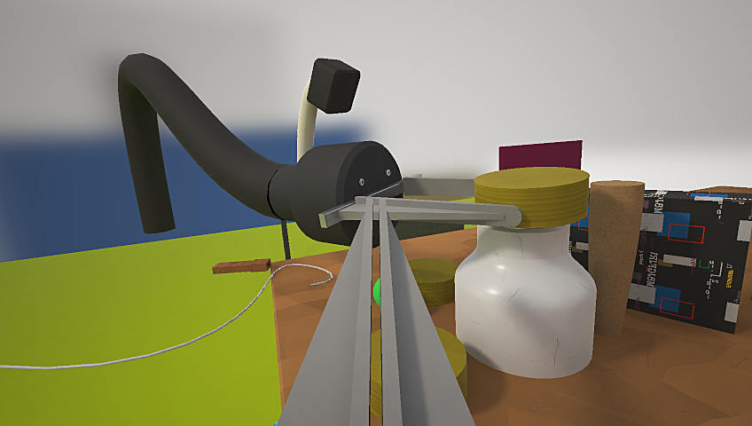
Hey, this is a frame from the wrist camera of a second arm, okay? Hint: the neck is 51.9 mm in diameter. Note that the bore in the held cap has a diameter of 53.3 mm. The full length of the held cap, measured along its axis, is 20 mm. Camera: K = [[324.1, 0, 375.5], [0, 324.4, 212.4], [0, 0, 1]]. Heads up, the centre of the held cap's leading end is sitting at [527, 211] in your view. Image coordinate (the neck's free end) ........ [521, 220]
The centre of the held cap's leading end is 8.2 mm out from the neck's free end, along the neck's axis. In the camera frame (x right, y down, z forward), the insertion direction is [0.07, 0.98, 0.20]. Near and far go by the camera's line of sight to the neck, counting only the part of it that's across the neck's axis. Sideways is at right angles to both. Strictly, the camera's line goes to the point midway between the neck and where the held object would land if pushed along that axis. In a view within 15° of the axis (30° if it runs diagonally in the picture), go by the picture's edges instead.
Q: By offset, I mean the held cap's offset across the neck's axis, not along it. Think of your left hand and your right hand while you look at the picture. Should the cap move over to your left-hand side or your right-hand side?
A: It should move over to the left-hand side.

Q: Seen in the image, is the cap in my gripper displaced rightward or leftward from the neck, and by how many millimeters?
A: Rightward, 3.6 mm

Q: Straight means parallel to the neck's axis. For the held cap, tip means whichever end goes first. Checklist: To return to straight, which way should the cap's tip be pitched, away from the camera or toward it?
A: The tip should be pitched 5.2° toward the camera.

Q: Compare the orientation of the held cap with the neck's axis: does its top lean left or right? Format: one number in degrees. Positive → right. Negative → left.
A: -1.5

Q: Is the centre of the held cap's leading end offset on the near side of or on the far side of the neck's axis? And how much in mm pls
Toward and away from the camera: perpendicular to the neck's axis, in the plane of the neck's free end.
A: Unclear from this view: somewhere between 18.0 mm to the near side and 6.0 mm to the near side. A closer look or another angle would help.

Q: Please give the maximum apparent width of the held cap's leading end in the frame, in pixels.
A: 112

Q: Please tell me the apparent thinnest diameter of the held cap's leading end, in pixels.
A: 30

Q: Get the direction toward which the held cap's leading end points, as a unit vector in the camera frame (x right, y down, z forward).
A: [0.13, 0.95, 0.27]

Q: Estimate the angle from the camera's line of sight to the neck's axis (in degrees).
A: 76.7

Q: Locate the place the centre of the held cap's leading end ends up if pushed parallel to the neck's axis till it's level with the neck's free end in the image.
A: [527, 225]
